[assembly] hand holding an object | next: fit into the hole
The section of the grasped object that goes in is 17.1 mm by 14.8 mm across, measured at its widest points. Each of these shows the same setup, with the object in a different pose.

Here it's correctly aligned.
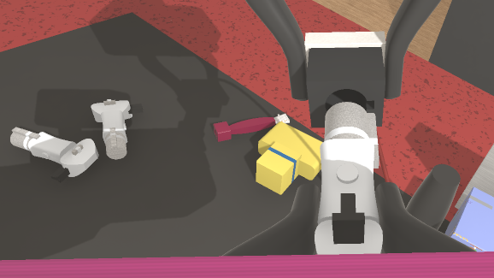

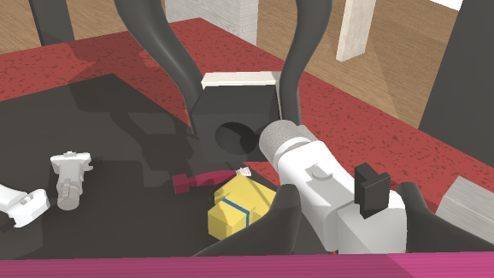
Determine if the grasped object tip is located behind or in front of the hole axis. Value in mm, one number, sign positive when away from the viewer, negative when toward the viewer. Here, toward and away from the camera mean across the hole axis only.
-9.6
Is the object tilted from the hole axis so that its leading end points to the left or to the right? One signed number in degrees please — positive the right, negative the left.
-30

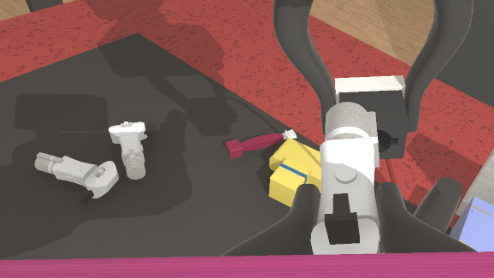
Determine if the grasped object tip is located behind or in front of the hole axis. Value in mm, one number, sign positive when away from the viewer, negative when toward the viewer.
-25.6
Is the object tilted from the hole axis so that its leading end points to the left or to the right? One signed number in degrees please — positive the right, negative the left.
+2

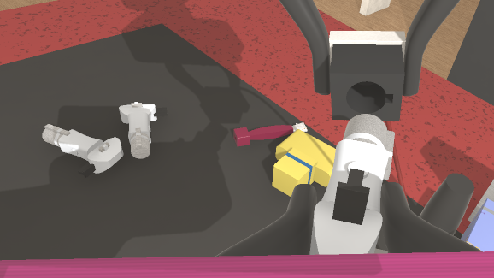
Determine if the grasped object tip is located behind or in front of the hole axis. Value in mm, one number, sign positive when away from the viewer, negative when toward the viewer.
+3.4
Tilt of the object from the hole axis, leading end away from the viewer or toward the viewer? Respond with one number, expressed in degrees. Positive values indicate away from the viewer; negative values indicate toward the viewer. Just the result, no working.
+7
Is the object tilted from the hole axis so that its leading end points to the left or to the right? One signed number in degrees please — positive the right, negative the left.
+7

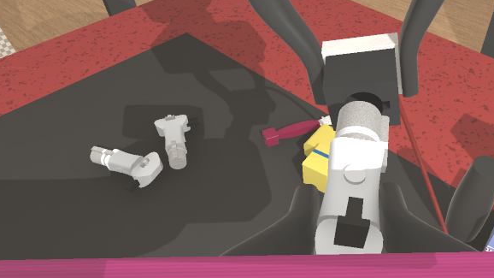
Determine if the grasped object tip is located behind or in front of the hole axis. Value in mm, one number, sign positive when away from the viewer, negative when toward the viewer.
-6.0
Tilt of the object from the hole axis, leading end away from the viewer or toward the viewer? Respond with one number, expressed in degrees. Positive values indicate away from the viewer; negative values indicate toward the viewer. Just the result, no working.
-1
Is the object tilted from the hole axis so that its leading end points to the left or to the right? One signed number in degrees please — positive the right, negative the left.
+4

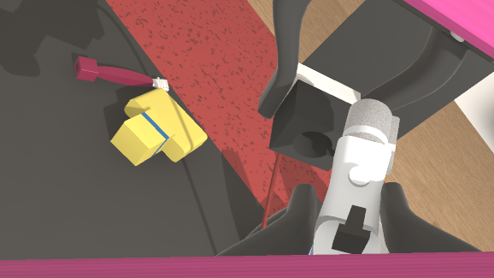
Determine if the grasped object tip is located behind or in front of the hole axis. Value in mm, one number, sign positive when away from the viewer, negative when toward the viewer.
-19.5
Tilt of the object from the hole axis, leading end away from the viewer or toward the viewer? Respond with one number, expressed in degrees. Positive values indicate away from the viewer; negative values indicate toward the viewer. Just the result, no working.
-4
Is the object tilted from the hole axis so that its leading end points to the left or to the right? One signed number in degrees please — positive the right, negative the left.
+12

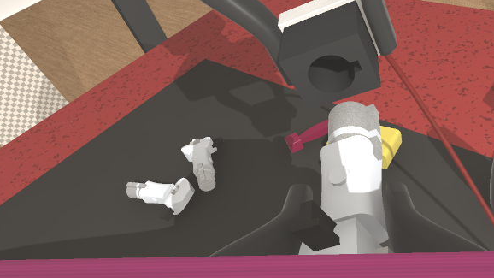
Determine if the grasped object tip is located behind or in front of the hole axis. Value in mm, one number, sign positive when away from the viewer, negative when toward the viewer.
+14.9
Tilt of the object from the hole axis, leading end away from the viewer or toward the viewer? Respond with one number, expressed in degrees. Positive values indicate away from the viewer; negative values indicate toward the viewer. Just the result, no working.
0
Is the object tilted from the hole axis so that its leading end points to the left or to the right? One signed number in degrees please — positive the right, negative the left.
0

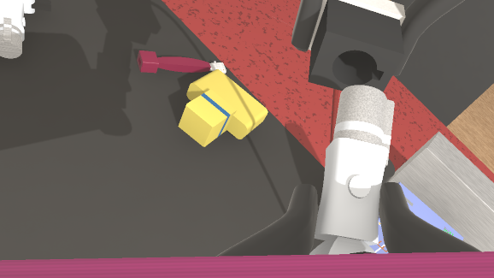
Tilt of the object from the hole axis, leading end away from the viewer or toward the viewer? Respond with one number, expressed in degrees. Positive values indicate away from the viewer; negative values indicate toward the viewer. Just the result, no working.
-20
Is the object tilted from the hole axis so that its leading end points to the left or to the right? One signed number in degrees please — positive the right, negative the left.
+9
